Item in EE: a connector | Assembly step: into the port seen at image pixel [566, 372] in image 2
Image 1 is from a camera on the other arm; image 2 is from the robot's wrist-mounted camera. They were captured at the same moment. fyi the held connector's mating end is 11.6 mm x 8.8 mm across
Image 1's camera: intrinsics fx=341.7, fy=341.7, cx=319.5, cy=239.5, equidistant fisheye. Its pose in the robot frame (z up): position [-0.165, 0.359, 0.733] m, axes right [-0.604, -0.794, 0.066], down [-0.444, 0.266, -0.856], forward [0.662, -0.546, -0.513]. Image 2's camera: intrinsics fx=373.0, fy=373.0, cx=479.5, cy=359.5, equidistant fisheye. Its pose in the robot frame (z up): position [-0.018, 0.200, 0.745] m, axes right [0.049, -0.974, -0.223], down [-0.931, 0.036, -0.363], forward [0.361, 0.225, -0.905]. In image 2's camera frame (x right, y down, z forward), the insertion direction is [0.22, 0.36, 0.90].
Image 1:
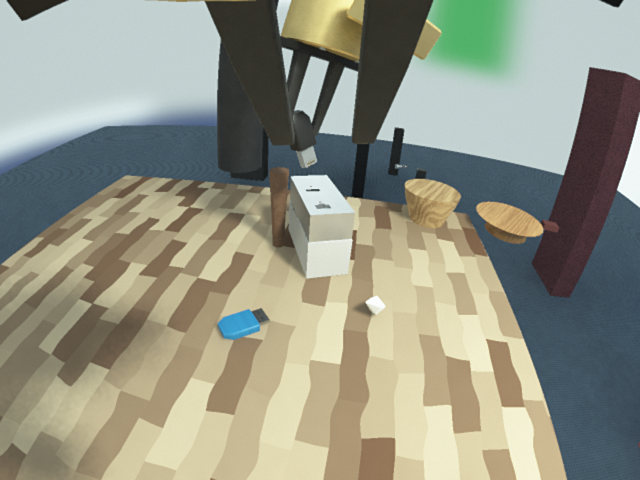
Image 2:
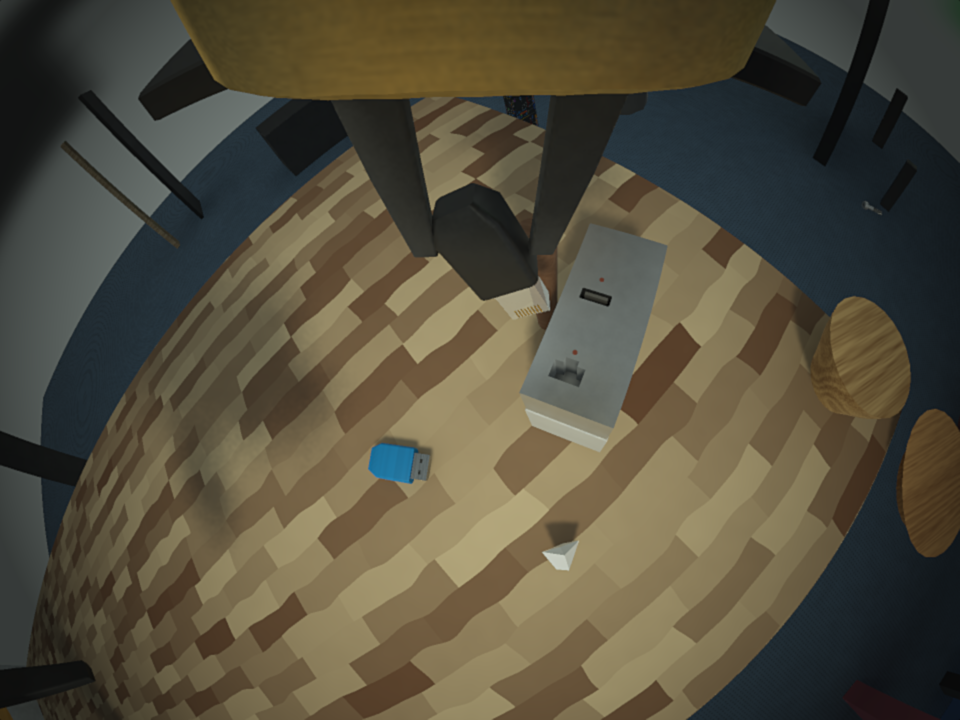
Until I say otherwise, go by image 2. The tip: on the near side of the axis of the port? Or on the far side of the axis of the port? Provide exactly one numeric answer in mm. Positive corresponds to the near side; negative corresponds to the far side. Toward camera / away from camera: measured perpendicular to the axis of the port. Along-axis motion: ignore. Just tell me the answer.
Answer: -10
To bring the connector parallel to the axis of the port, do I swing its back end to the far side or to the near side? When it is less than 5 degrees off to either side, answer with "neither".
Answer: near side
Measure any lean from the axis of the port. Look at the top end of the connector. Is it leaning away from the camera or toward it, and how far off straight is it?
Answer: Away from the camera, 9 degrees
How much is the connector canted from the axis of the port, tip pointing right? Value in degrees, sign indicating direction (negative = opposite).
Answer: 16
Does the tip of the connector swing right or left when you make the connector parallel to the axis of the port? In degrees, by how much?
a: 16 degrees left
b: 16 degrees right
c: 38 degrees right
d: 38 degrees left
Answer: a
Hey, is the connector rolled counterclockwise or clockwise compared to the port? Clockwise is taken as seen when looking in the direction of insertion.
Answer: counterclockwise
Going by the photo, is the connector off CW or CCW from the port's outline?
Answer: It's off 26° CCW.
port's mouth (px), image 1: (322, 206)
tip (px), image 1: (309, 164)
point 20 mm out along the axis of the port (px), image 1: (324, 183)
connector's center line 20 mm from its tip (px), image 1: (302, 140)
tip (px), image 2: (531, 306)
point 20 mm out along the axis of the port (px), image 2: (566, 352)
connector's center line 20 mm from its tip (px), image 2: (500, 263)
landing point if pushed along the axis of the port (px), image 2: (540, 351)
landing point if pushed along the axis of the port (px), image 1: (306, 205)
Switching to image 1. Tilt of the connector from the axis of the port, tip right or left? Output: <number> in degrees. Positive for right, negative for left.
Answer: 18
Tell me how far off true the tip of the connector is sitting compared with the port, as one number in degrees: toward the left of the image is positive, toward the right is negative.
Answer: -18°
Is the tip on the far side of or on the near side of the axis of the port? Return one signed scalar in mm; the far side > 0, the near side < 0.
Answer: 1
